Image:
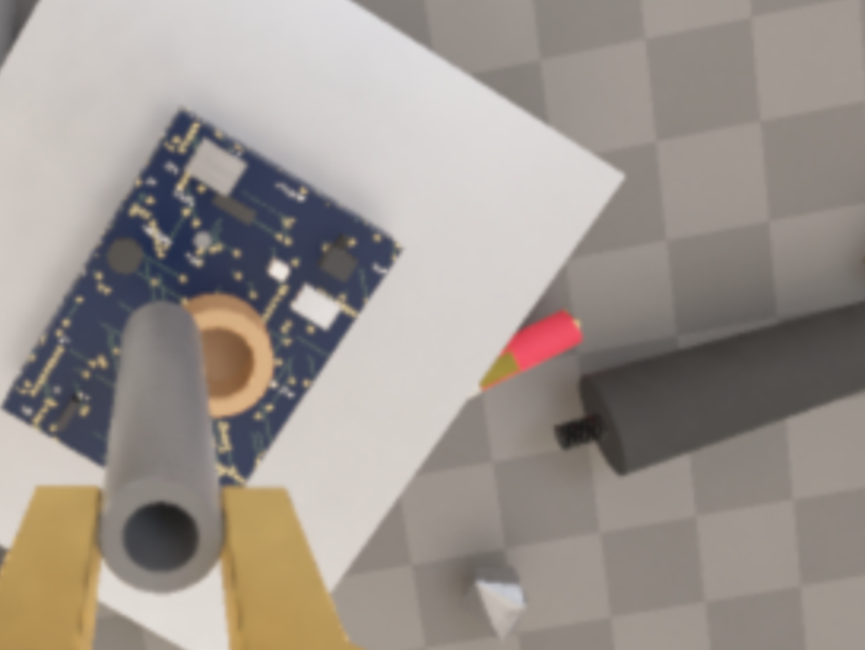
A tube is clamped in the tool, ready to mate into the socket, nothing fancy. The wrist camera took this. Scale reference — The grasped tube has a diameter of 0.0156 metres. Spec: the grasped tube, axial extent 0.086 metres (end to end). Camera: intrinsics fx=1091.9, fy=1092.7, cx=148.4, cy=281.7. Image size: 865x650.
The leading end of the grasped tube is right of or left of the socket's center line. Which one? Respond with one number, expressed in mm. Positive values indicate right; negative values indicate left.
-11.5
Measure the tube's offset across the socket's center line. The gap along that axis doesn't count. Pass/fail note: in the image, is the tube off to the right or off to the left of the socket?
Off to the left
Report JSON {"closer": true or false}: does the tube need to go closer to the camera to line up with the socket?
{"closer": false}
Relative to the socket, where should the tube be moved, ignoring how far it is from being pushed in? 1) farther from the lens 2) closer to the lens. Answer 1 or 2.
1
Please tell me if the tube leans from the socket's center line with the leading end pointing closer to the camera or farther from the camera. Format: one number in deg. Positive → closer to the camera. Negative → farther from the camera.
+1
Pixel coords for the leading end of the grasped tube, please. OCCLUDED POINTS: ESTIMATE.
x=161, y=339
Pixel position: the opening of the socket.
x=217, y=363
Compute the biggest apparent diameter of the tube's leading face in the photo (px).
79 px
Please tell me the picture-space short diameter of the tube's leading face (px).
75 px
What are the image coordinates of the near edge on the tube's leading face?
x=160, y=301
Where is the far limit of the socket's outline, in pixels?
x=218, y=399
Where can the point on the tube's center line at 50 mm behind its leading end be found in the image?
x=161, y=430
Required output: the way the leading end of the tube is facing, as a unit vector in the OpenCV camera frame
[0.01, -0.23, 0.97]
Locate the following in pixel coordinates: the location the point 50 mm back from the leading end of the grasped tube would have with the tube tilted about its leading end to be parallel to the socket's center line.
x=155, y=426
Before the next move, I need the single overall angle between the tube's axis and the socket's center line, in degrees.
1 deg
